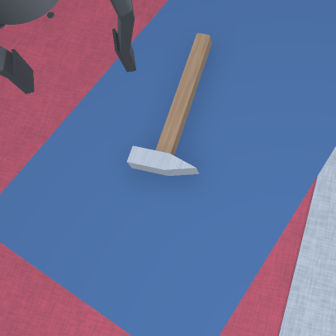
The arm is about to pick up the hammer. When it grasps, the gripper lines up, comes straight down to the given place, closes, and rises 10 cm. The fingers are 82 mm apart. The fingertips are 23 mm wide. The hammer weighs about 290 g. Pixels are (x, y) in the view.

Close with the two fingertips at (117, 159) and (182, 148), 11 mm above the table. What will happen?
It's held firmly, and lifts cleanly.
